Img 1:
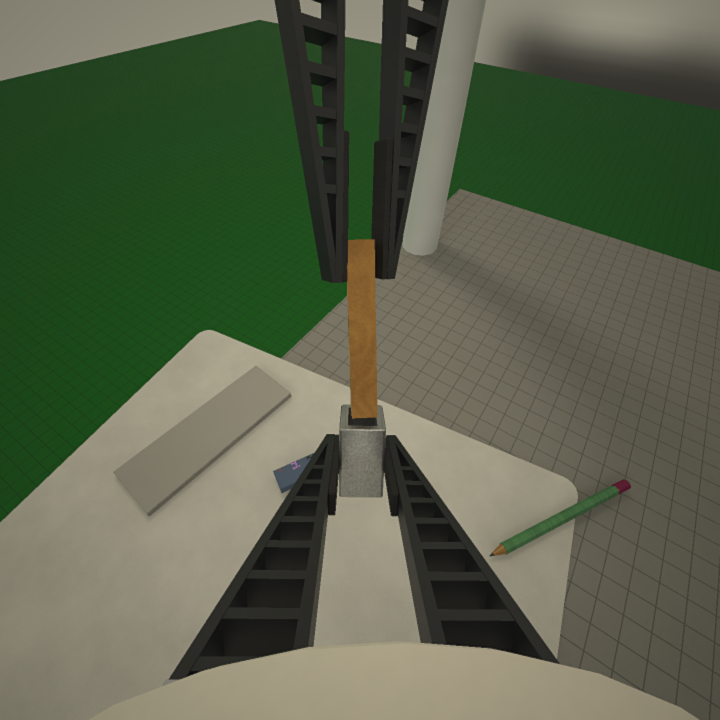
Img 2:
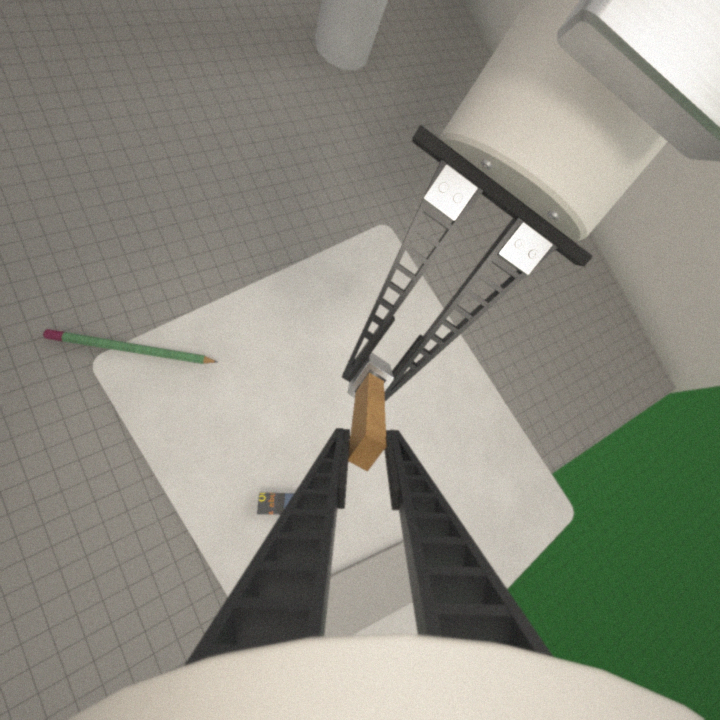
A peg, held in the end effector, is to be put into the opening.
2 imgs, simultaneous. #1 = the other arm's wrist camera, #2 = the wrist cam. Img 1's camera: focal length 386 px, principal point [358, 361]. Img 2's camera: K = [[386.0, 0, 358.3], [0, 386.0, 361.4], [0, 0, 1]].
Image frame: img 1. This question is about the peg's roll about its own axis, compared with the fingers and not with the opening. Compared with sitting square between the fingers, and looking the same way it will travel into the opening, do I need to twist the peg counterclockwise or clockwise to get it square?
counterclockwise
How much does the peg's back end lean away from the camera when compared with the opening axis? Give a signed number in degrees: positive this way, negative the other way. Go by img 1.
6
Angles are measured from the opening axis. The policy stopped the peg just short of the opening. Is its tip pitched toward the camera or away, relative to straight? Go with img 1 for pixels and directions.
Its tip is pitched toward the camera.
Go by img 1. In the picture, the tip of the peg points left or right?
right
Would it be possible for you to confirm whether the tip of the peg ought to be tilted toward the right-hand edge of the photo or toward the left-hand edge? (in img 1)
It ought to be tilted toward the left-hand edge.
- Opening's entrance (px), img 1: [362, 416]
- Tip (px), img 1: [363, 411]
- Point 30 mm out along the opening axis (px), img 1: [364, 334]
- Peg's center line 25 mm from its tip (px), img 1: [361, 342]
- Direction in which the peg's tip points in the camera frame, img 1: [0.03, 0.98, 0.21]
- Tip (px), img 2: [369, 386]
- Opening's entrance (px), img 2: [370, 385]
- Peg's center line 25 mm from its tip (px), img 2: [368, 410]
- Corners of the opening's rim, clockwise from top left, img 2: [370, 369], [386, 380], [370, 402], [354, 391]
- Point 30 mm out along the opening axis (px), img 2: [371, 407]
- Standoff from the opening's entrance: 1.8 mm
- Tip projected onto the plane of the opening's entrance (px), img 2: [369, 385]
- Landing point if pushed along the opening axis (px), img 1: [363, 416]
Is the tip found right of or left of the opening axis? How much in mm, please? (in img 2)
0.5 mm left
